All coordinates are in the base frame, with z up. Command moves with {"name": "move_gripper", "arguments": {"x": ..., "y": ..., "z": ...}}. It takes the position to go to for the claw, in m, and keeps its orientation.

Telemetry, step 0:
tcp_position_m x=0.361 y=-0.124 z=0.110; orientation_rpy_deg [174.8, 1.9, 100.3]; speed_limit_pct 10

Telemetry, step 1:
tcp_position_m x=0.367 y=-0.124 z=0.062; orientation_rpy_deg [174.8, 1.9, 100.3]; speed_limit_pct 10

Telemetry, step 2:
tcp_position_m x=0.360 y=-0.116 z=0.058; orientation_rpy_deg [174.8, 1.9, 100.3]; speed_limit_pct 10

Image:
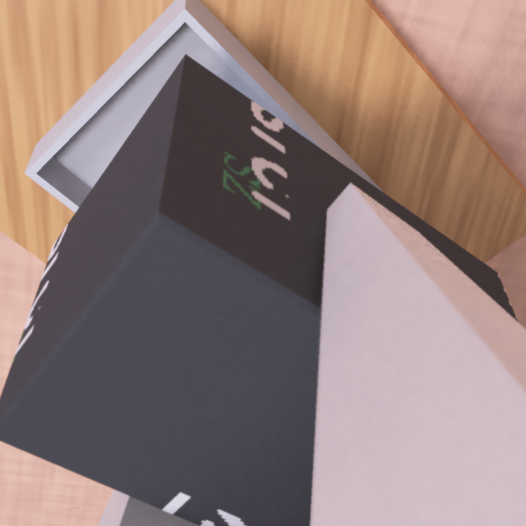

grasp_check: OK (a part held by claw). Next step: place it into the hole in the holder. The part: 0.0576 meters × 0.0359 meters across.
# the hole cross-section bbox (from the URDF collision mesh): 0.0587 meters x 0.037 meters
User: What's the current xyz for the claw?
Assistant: x=0.360 y=-0.116 z=0.058
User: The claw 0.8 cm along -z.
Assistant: {"name": "move_gripper", "arguments": {"x": 0.360, "y": -0.116, "z": 0.050}}
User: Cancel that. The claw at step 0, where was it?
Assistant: x=0.361 y=-0.124 z=0.110
